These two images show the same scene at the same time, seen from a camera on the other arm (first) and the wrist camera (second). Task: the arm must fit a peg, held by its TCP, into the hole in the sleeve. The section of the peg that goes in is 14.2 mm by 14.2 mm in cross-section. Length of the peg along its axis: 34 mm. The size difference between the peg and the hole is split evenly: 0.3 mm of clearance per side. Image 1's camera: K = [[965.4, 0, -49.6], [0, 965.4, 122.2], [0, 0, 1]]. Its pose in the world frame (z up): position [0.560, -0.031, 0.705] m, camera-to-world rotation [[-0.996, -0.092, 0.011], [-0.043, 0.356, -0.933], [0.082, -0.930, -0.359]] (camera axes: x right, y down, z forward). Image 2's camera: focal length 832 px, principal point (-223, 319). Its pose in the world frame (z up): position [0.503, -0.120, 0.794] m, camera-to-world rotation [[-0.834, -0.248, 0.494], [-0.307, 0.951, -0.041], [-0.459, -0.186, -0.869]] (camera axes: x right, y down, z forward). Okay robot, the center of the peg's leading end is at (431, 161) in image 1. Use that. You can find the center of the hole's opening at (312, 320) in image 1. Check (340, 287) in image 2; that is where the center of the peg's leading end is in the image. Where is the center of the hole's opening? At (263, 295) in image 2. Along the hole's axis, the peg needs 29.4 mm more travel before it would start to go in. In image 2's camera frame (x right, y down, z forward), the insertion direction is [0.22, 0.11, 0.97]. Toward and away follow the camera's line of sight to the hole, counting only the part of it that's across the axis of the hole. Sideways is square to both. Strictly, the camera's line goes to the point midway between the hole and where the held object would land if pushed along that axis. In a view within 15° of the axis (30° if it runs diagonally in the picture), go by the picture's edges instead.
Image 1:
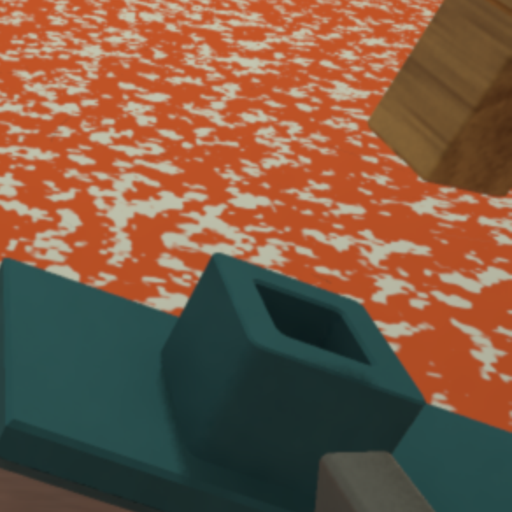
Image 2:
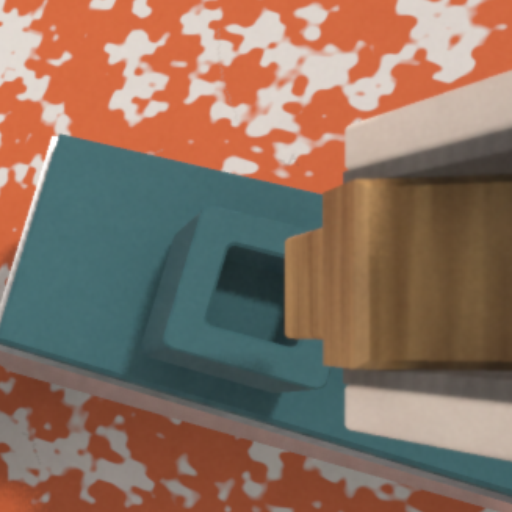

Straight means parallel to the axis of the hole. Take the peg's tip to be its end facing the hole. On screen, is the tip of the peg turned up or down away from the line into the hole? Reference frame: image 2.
up
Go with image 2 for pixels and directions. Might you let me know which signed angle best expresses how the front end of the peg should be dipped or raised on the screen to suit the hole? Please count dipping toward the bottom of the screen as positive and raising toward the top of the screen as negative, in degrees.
+5°
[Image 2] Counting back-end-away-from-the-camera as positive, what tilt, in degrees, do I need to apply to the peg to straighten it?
4 degrees
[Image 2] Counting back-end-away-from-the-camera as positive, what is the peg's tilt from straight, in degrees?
-4 degrees
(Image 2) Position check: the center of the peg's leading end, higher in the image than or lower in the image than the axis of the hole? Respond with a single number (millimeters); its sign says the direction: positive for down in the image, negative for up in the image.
3.1
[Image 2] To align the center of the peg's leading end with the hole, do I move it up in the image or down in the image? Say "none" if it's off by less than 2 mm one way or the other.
Up
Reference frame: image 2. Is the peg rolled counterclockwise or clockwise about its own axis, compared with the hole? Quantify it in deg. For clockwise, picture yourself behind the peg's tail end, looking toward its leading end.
Counterclockwise, 17 degrees
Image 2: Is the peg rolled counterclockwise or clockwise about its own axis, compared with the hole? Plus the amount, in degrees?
Counterclockwise, 17 degrees
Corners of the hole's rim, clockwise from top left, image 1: (254, 279), (341, 309), (376, 366), (281, 332)
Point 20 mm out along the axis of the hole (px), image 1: (380, 207)
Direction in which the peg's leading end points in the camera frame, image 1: [-0.33, 0.83, 0.45]
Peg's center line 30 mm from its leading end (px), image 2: (452, 274)
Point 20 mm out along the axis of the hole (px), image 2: (308, 276)
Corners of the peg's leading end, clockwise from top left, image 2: (288, 243), (393, 240), (393, 333), (289, 333)
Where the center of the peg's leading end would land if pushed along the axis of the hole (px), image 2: (267, 313)
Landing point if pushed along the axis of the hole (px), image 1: (327, 334)
